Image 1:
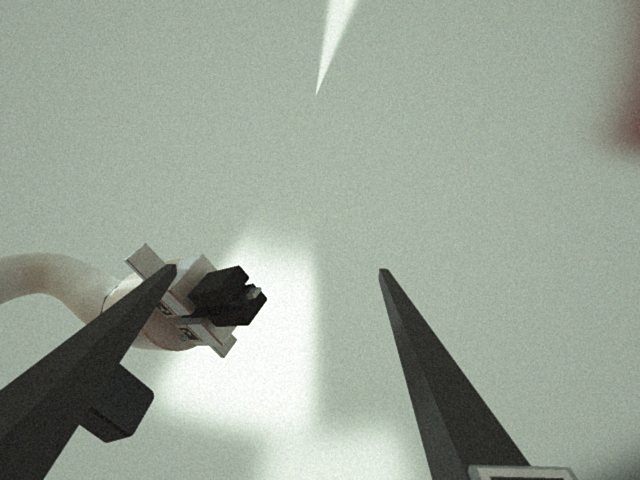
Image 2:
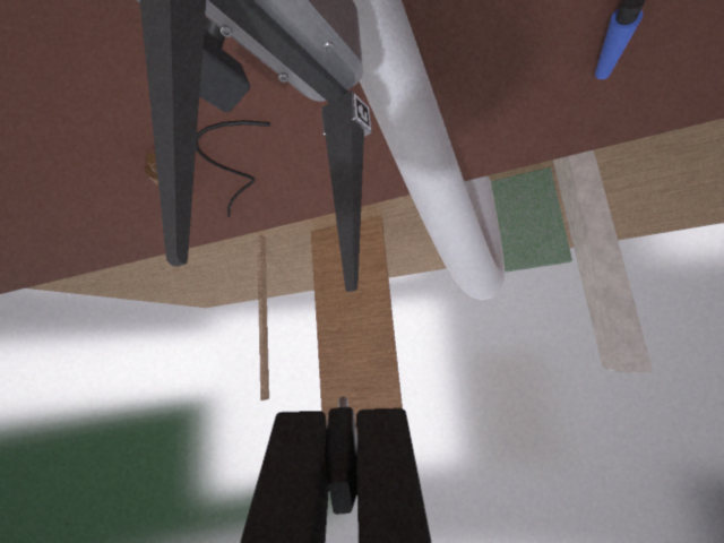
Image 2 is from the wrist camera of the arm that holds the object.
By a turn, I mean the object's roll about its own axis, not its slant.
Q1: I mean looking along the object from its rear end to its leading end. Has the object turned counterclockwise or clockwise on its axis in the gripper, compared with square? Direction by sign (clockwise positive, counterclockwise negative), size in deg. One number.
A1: -4

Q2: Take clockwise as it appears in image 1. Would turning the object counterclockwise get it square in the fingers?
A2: yes

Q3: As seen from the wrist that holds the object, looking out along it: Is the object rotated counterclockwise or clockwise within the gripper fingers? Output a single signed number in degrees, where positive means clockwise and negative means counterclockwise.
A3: -4

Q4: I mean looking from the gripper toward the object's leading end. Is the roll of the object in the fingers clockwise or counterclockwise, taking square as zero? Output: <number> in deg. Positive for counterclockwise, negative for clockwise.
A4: 4
